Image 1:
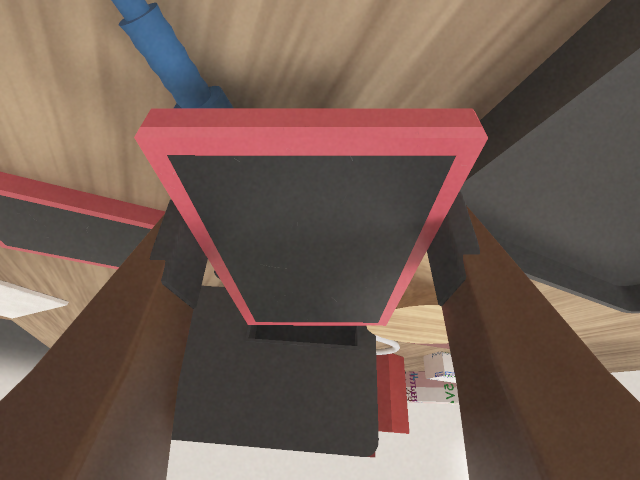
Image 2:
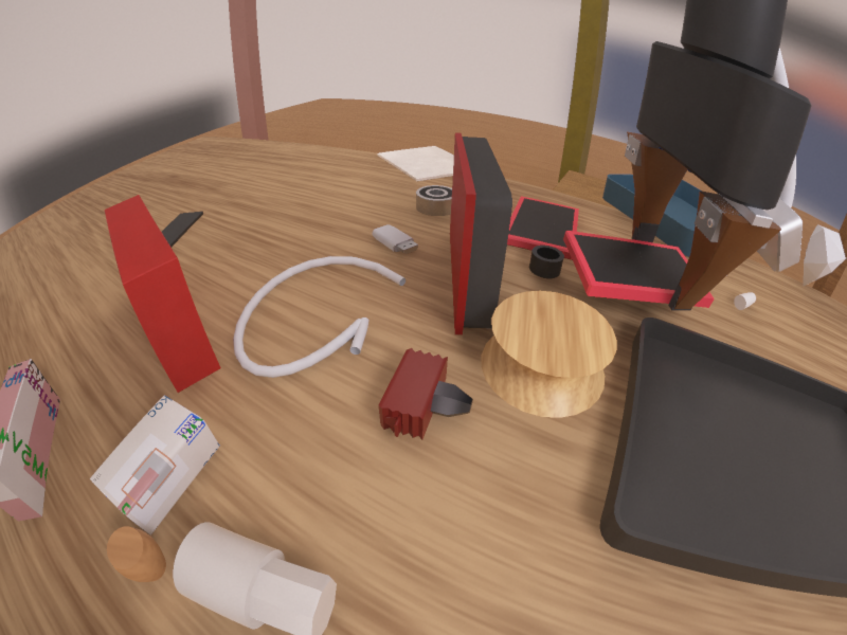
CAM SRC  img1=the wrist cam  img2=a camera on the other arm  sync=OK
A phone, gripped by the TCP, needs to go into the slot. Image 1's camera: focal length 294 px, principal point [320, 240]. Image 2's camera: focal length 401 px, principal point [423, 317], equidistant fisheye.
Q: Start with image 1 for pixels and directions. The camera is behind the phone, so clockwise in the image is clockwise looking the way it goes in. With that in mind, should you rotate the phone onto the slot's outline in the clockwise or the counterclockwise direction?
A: Rotate it in the clockwise direction.
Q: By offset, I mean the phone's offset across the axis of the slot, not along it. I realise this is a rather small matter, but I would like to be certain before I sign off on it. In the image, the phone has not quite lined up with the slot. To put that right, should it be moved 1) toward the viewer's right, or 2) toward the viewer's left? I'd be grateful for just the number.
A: 2
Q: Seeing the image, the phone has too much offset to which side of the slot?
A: The right
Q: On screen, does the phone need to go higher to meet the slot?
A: Yes
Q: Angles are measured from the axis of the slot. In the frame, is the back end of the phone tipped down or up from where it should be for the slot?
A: up
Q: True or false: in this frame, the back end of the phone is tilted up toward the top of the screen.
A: True
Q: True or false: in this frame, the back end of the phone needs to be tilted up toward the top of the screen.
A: False
